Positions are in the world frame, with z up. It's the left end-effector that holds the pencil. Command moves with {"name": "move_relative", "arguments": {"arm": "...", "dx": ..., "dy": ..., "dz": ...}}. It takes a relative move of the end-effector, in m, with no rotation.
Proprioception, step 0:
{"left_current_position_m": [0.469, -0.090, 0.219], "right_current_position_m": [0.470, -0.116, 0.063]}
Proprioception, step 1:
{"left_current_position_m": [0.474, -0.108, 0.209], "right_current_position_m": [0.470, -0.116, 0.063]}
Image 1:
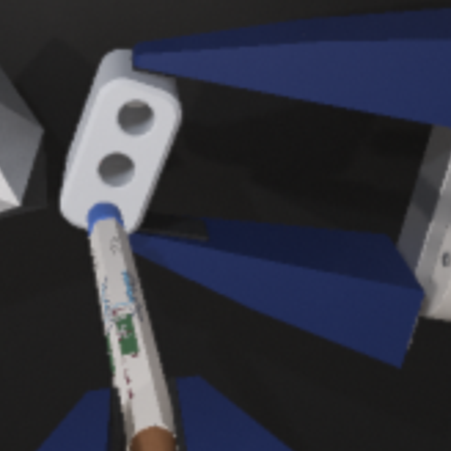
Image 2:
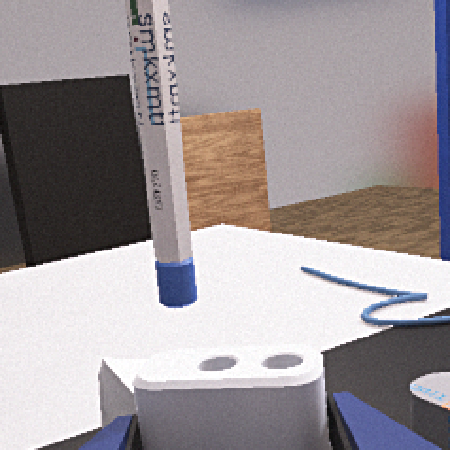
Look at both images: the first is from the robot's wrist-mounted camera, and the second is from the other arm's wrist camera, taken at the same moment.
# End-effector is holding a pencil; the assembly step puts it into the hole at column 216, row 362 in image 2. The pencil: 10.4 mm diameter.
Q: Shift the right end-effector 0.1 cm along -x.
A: {"name": "move_relative", "arguments": {"arm": "right", "dx": -0.001, "dy": 0.000, "dz": 0.000}}
